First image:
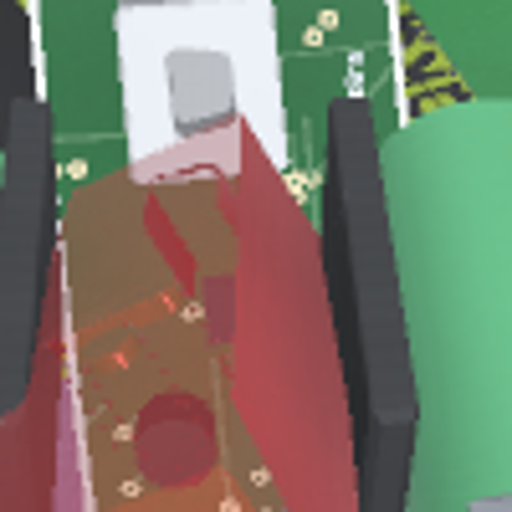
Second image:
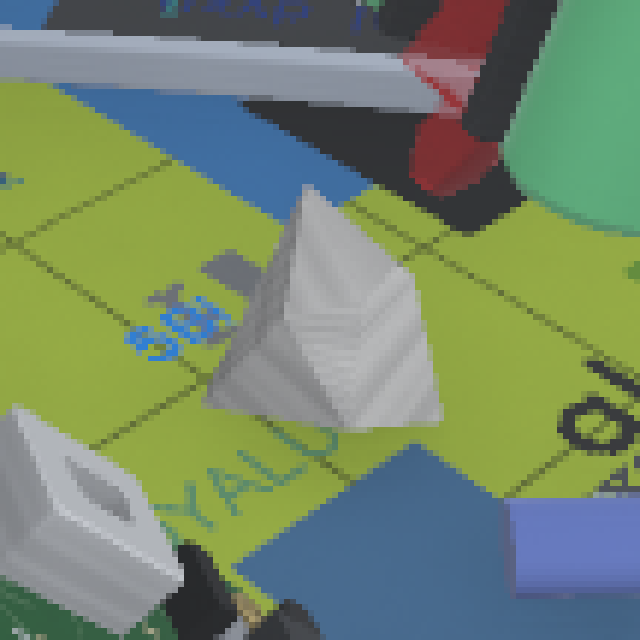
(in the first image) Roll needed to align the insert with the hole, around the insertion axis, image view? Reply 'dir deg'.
cw 24
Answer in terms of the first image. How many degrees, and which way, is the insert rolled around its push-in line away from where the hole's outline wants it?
24° counterclockwise.
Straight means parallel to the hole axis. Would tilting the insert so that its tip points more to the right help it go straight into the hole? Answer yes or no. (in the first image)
no
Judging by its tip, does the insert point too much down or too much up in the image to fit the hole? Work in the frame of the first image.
up
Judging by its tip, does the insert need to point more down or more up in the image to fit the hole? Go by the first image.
down
